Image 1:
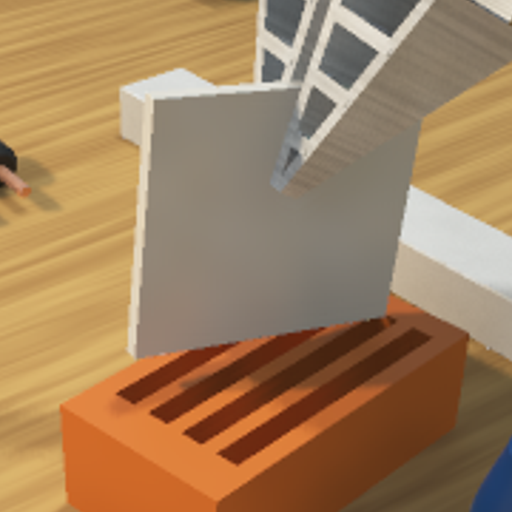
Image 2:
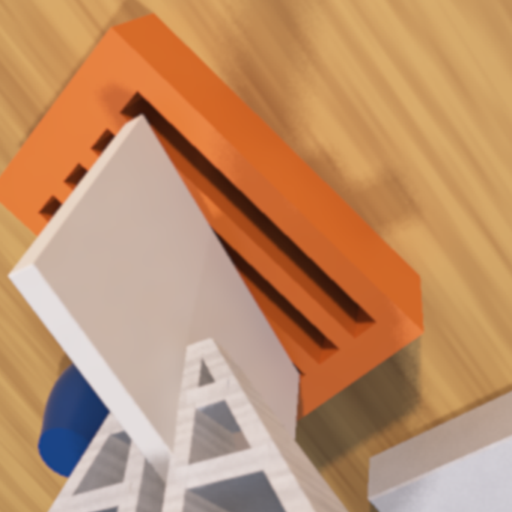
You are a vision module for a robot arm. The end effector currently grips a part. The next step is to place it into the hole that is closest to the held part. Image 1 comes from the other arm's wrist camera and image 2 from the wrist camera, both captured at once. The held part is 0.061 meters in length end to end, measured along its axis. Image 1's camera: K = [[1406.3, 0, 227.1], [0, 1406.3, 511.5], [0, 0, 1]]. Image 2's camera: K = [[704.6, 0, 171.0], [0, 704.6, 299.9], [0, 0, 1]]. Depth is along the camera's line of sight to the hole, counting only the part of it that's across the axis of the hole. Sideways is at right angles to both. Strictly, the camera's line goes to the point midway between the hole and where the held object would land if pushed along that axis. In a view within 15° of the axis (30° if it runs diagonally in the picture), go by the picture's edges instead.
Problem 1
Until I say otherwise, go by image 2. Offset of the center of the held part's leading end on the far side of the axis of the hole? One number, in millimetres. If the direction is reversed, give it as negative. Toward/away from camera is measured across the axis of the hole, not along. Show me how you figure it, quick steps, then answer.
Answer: Image 2: leading end at [219, 258], hole at [217, 250]
Image 1: leading end at [261, 333], hole at [262, 355]
Let g be the gap along the axis, d the offset away from image 2's camera, and s the offset to the right in image 2
s ≈ 1.3 mm
In image 2 it looks 1.3 mm out along the axis: 0.44 g + 0.9 d - 0.01 s = 1.3
In image 1 it looks 5.2 mm out along the axis: 0.83 g - 0.23 d + 0.51 s = 5.2
Solving: g = 5.2 mm, d = -1.1 mm
So: -1.1

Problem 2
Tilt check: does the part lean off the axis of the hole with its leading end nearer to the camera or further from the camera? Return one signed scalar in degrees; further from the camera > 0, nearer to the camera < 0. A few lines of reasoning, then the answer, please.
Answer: If it were straight, the part would be seen about 27° from end-on
It's seen about 30° from end-on
Its tail end leans 30 - 27 = 3° further from the camera, so its leading end points nearer to the camera
So: -3

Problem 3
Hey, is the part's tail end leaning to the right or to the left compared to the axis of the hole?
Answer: right

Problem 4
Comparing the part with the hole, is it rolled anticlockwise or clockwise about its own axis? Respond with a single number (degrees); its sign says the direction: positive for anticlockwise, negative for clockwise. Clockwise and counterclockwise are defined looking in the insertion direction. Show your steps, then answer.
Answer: Across its leading end, its midline runs from [210, 262] to [227, 255]
Matched to the hole, that would run from [212, 264] to [225, 252]
So it's rolled about 19° clockwise
So: -19

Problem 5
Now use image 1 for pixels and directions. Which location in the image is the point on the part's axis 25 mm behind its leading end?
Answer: [273, 237]

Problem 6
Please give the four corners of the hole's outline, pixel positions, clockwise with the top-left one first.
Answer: [147, 412], [345, 295], [365, 304], [167, 424]

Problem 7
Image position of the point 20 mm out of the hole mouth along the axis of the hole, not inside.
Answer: [265, 283]

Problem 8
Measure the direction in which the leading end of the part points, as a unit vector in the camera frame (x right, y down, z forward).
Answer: [-0.10, 0.81, 0.58]

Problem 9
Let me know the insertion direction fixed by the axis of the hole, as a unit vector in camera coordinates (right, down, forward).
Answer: [-0.02, 0.76, 0.65]

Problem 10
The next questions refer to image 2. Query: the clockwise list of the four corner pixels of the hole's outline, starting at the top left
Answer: [107, 127], [340, 349], [319, 364], [90, 148]

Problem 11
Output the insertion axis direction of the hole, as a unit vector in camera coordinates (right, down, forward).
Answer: [0.27, -0.45, 0.85]

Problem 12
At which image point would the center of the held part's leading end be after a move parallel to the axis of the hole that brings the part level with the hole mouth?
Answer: [224, 249]

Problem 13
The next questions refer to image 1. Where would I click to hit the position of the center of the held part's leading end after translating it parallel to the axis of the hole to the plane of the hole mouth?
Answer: [260, 351]
